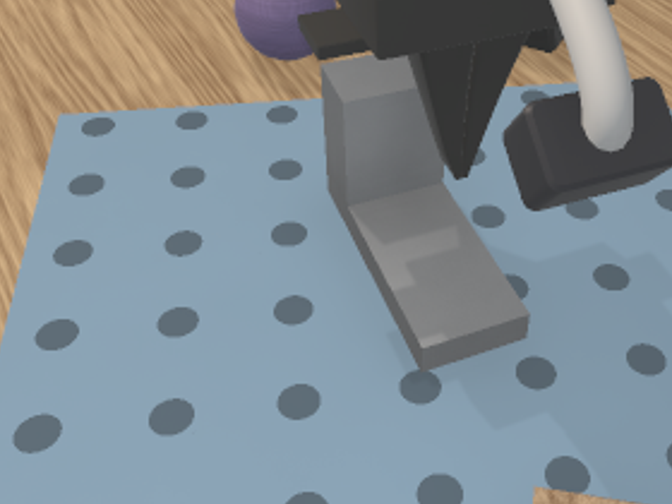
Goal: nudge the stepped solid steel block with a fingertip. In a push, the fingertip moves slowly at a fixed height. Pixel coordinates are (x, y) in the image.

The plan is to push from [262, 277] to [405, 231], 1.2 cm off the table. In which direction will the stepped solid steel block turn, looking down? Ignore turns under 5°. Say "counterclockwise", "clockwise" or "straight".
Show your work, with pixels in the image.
In the image, it goes mostly right.
The center of mass is at [401, 186]. Projected to the push's height, it's at [401, 209].
The push's line passes below the center of mass.
Pushing right, below the center of mass, turns it counterclockwise.
Answer: counterclockwise
